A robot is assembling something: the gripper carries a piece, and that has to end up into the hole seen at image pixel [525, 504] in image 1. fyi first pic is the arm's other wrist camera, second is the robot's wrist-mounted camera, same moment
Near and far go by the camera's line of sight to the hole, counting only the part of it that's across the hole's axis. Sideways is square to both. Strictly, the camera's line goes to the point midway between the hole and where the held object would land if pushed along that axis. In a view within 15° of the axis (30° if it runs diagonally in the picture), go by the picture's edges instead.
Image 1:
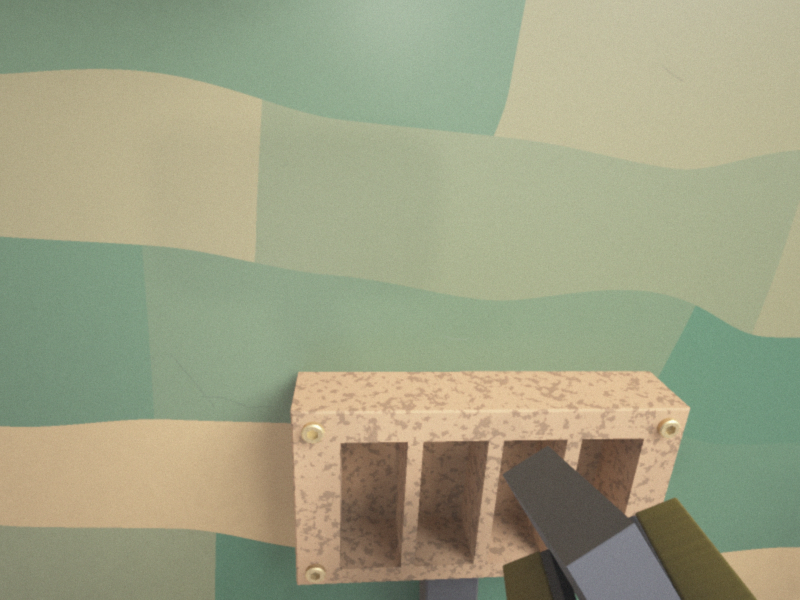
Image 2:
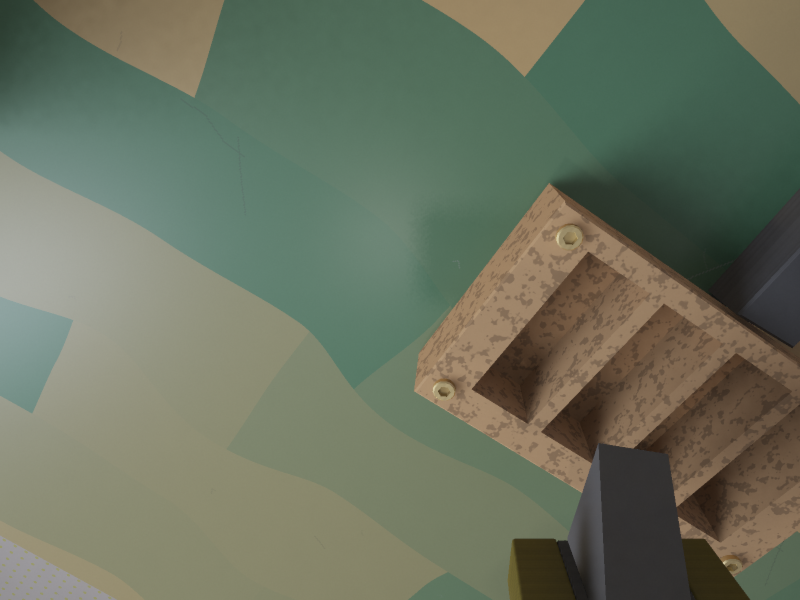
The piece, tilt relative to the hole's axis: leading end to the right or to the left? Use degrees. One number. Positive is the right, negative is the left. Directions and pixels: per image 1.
-7
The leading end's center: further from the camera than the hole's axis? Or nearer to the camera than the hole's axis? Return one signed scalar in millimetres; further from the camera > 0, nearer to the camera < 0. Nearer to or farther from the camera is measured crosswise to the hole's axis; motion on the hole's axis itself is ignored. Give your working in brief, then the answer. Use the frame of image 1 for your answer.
Image 1: leading end at [567, 530], hole at [525, 504]
Image 2: leading end at [611, 500], hole at [627, 390]
Let g be the gap along the axis, d the offset away from image 1's camera, and s the offset to the right in image 1
s ≈ 6.9 mm
In image 1 it looks 8.1 mm out along the axis: 0.72 g + 0.69 d - 0.02 s = 8.1
In image 2 it looks 19.0 mm out along the axis: 0.59 g - 0.64 d - 0.5 s = 19.0
Solving: g = 23.9 mm, d = -13.0 mm
=> -13.0
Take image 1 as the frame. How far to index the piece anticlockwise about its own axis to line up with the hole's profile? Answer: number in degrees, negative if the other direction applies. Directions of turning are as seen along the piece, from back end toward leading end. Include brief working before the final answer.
Across its leading end, its midline runs from [544, 544] to [590, 515]
Matched to the hole, that would run from [541, 530] to [594, 529]
So it's rolled about 33° anticlockwise
=> -33
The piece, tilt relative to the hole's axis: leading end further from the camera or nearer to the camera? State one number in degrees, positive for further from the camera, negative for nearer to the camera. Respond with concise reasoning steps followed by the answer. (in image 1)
If it were straight, the piece would be seen about 50° from end-on
It's seen about 32° from end-on
Its back end leans 50 - 32 = 18° nearer to the camera, so its leading end points further from the camera
=> 18
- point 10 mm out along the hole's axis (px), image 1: [537, 532]
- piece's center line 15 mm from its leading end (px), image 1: [596, 565]
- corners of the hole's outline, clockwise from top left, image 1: [504, 440], [568, 439], [544, 561], [486, 563]
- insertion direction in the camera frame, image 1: [-0.08, -0.36, 0.93]
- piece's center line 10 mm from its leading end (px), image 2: [614, 546]
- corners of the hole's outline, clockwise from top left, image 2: [664, 303], [723, 343], [595, 465], [540, 432]
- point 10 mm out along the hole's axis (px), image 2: [640, 414]
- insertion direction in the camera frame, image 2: [0.09, -0.39, 0.92]
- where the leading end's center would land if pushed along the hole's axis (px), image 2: [585, 430]
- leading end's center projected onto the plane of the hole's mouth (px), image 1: [533, 461]
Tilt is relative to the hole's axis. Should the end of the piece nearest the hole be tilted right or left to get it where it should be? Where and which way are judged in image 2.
left
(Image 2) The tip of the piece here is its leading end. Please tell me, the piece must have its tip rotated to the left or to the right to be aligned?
To the left.
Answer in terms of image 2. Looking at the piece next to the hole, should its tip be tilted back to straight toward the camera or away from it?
Its tip should be tilted back away from the camera.
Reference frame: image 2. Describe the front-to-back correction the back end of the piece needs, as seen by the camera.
Leaning toward the camera
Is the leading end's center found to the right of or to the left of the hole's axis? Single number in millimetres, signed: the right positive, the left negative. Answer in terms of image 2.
-12.9
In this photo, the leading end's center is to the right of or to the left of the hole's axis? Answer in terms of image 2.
left
